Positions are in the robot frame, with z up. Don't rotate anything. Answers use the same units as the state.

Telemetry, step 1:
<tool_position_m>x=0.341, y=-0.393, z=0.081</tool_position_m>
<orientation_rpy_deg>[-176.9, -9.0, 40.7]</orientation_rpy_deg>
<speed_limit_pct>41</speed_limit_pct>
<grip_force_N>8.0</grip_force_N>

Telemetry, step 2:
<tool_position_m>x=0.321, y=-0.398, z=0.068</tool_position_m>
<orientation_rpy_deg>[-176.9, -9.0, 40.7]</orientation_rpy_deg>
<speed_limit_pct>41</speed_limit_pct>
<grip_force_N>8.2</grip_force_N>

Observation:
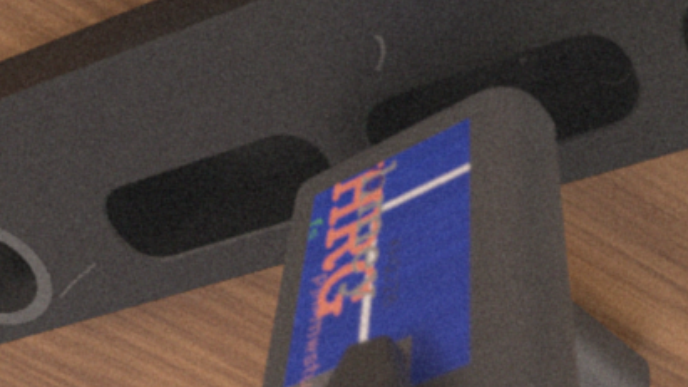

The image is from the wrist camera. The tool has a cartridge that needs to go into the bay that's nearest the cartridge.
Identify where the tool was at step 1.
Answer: x=0.341, y=-0.393, z=0.081
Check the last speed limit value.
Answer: 41%
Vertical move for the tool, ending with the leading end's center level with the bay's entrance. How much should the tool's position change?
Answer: x=0.000, y=0.000, z=-0.008
